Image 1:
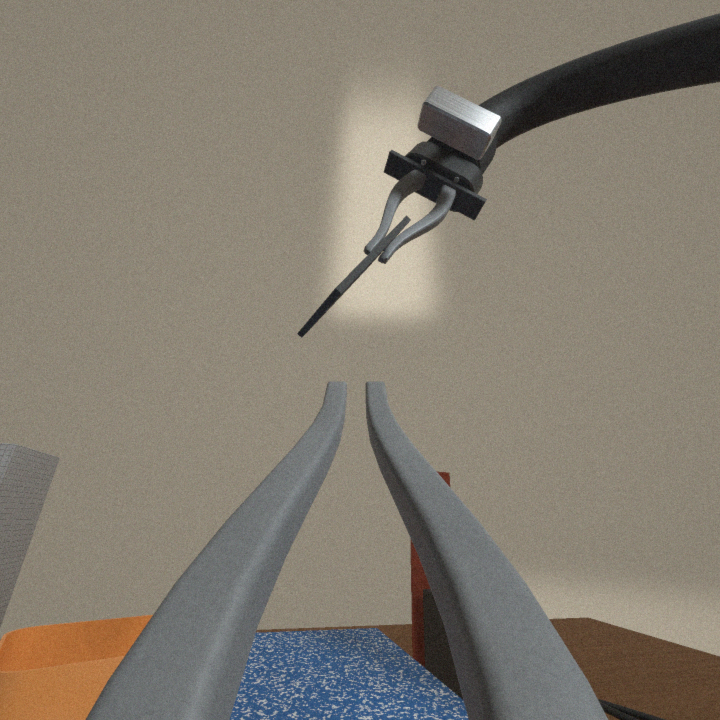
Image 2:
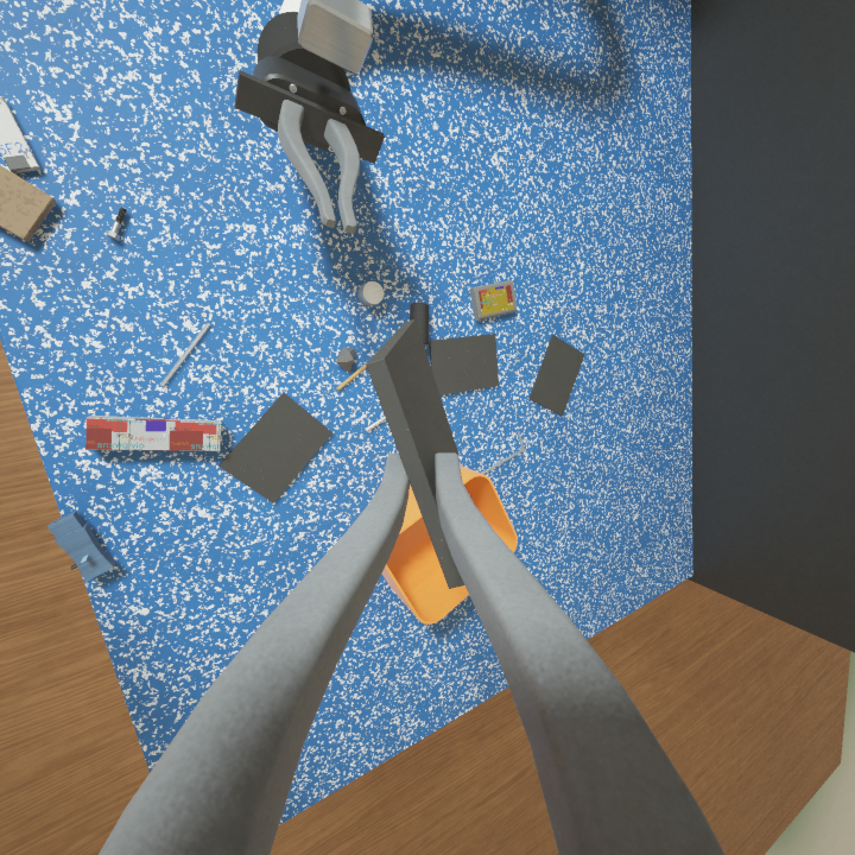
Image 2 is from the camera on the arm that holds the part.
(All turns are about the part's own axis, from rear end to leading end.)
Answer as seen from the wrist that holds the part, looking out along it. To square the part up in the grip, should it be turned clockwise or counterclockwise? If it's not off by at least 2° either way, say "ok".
Clockwise
